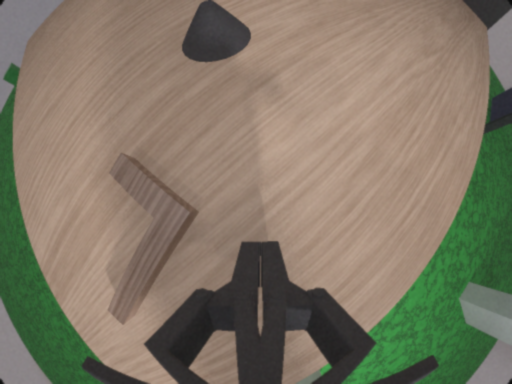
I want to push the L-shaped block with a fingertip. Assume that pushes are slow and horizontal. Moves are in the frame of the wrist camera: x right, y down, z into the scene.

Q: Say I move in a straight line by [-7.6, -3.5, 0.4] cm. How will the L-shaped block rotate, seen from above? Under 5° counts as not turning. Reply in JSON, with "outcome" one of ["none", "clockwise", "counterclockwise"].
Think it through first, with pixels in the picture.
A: The push goes from [260, 254] to [139, 191].
In the picture, it goes mostly left.
The center of mass is at [143, 242].
The push's line passes above the center of mass.
Pushing left, above the center of mass, turns it counterclockwise.
Answer: {"outcome": "counterclockwise"}
